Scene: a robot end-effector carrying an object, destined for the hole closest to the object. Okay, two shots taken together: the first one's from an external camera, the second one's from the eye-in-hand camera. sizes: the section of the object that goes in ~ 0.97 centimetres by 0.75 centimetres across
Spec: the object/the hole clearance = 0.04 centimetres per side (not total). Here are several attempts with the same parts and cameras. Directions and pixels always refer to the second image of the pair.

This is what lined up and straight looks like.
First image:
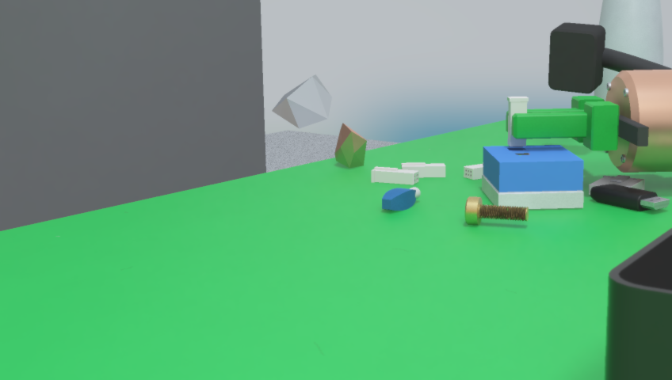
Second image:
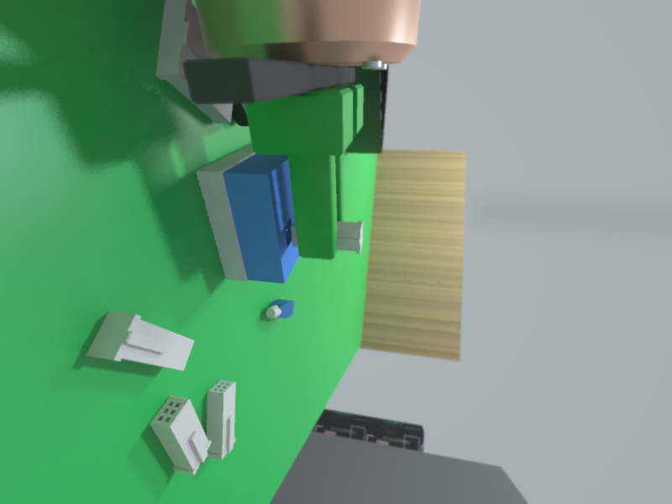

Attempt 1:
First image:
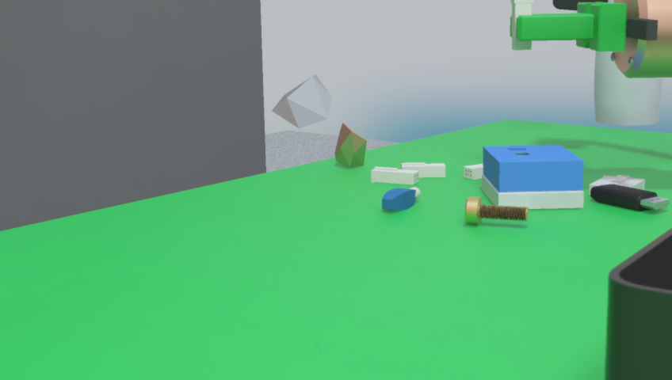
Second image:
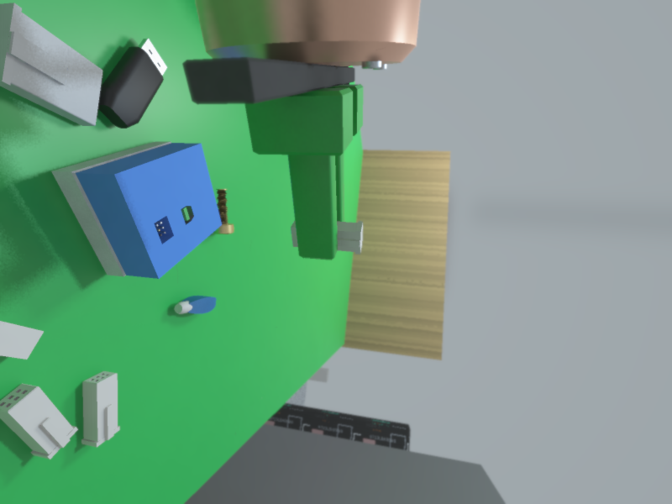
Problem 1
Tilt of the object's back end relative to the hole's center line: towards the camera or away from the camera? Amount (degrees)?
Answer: Away, 1°
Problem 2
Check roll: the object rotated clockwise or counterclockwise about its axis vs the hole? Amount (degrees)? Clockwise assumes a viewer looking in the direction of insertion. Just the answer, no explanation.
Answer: Counterclockwise, 3°
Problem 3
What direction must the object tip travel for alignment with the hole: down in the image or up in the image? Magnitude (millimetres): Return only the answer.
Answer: Down, 2.9 mm
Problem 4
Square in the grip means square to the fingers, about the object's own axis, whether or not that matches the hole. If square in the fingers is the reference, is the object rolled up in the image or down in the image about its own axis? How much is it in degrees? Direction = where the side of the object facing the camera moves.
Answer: Down, 3°
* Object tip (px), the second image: x=294, y=232
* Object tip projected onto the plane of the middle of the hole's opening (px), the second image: x=170, y=224

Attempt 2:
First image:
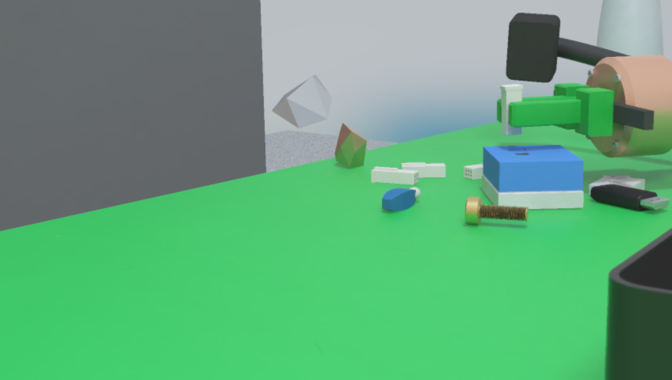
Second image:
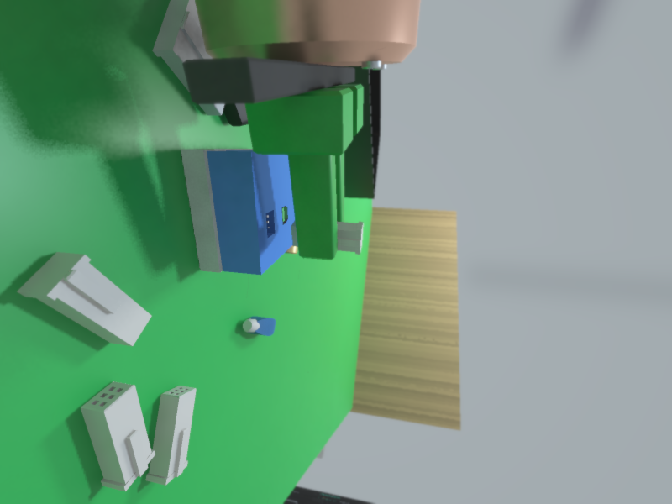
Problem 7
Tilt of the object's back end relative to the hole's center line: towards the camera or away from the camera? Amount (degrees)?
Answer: Away, 2°
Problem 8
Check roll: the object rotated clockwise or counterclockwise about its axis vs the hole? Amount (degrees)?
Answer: Counterclockwise, 12°
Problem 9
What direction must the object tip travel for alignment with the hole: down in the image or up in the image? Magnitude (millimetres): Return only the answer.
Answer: Up, 3.0 mm
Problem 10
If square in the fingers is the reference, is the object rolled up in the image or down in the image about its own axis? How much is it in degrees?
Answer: 0°
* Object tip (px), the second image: x=294, y=232
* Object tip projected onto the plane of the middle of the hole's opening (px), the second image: x=272, y=230

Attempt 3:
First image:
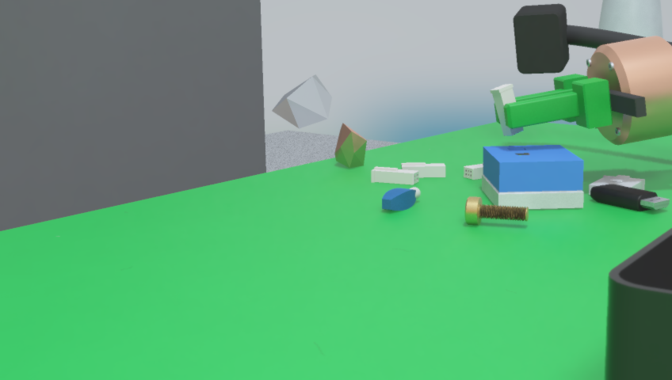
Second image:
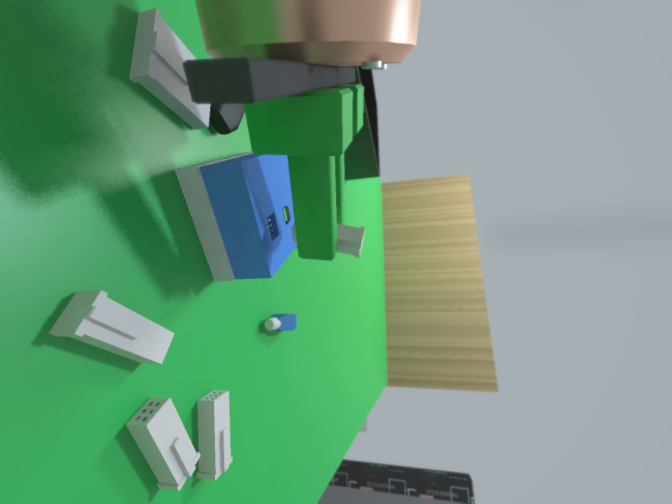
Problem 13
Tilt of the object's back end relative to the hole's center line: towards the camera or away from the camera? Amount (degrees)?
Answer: Away, 5°
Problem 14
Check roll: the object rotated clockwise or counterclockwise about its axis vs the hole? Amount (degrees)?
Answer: Counterclockwise, 31°
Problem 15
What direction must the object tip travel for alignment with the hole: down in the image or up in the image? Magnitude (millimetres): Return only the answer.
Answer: Up, 1.9 mm
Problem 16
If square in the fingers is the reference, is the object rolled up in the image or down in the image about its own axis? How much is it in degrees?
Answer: Down, 25°
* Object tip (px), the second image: x=295, y=229
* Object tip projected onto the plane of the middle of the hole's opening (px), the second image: x=274, y=231
